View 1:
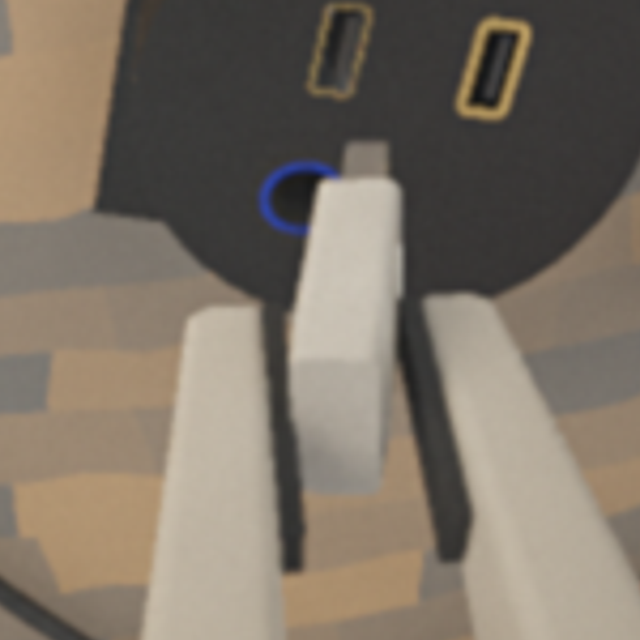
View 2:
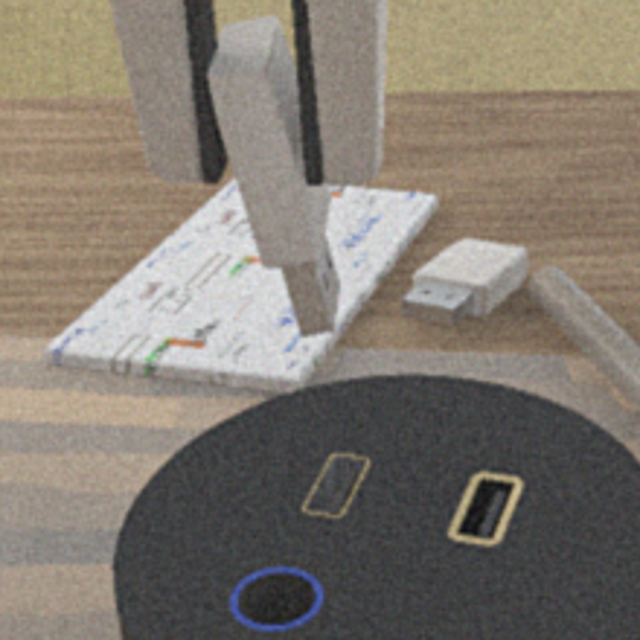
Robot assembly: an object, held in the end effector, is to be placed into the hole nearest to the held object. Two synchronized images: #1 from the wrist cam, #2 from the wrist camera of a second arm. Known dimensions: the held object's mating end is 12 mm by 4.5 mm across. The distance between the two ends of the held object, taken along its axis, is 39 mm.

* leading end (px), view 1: [369, 187]
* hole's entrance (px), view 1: [340, 50]
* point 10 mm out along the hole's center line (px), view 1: [348, 86]
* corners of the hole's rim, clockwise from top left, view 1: [330, 5], [369, 10], [349, 94], [311, 89]
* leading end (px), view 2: [321, 311]
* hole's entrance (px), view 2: [336, 484]
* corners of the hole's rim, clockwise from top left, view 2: [334, 454], [369, 460], [339, 516], [303, 510]
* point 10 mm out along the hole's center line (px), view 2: [332, 427]
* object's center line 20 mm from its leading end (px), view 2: [283, 180]
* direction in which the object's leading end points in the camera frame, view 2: [0.21, 0.87, 0.45]
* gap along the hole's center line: 30 mm
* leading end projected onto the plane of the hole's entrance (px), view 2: [335, 492]
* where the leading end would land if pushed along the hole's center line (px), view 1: [339, 61]
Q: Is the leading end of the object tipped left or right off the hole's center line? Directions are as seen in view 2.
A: right
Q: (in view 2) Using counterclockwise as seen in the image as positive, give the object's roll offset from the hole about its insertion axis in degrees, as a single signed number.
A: 15
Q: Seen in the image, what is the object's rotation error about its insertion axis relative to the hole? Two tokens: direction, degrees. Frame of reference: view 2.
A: anticlockwise 15
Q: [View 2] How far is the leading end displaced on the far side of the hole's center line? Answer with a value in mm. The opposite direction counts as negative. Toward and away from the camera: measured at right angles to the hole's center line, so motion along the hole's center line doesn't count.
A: -2
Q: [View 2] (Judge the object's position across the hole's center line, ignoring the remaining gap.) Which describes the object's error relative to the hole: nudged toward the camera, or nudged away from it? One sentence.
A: It's nudged toward the camera.
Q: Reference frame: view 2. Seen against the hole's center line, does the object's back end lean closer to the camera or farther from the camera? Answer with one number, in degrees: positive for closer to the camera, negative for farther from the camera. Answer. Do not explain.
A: -4
